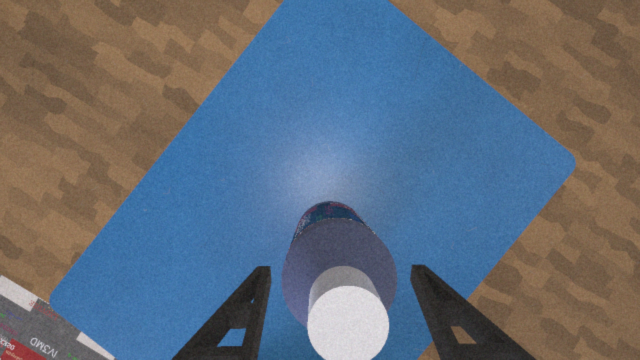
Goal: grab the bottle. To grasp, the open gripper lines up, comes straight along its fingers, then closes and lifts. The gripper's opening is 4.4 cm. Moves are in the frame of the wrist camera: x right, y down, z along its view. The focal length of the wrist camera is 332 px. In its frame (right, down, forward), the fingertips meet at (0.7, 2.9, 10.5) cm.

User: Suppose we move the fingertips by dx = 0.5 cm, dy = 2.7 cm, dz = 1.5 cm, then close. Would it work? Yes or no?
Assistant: Yes

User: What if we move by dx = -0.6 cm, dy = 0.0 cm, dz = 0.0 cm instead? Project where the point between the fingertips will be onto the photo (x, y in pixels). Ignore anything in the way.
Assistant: (320, 273)

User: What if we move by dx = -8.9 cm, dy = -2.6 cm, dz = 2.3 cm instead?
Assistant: (106, 188)

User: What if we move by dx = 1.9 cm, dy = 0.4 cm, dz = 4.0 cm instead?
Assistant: (379, 257)

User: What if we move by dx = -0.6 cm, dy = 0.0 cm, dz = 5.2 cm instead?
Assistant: (322, 242)

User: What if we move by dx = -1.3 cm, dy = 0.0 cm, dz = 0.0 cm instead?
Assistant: (299, 273)

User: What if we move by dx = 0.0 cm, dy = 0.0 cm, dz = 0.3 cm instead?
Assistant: (340, 270)
